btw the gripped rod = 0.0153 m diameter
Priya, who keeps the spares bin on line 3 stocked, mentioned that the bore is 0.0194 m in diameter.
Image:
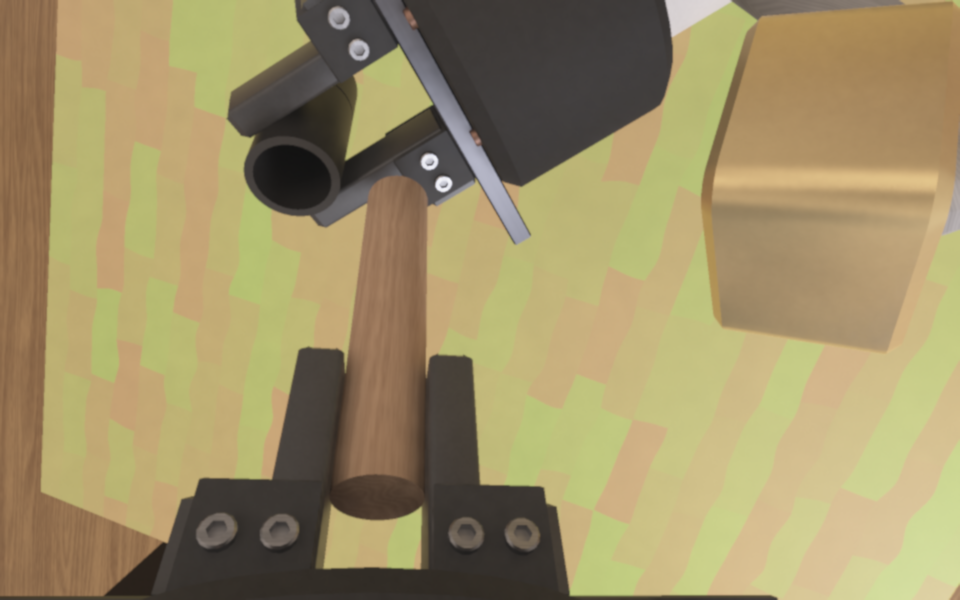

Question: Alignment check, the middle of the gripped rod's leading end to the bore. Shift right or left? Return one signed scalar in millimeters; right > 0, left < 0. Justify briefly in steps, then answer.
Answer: Tip at (397, 200), bore at (292, 178)
Gap along the axis ≈ 2.9 mm
Pushed straight in, it lands at (398, 194)
Its miss has a component of 107.0 px right
Scale that way ≈ 4.0 px/mm
Offset = 107.0 / 4.0 = 26.8 mm
=> -26.8
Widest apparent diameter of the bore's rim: 81 px
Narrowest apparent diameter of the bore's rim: 62 px
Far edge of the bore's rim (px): (289, 208)
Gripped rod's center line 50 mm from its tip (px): (387, 346)
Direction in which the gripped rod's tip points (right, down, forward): [-0.06, -0.70, 0.71]
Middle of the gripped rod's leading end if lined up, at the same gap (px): (290, 185)
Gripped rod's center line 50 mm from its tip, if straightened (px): (387, 346)
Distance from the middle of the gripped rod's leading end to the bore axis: 26.8 mm
